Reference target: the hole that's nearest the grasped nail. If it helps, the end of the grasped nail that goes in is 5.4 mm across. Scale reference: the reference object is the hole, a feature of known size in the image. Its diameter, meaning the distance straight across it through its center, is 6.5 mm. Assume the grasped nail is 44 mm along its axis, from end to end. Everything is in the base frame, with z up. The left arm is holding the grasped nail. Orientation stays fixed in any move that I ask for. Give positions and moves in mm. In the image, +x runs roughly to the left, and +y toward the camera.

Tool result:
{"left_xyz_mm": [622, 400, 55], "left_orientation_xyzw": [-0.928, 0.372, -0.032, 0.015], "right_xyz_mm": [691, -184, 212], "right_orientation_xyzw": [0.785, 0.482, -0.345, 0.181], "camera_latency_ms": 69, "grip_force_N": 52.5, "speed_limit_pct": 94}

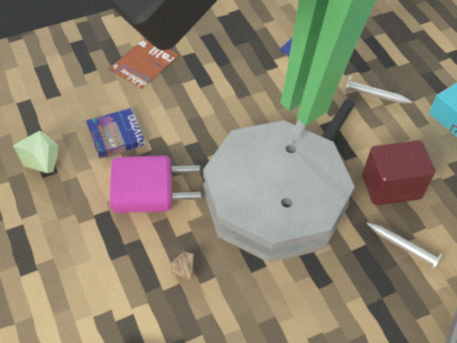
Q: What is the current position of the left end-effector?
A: [622, 400, 55]
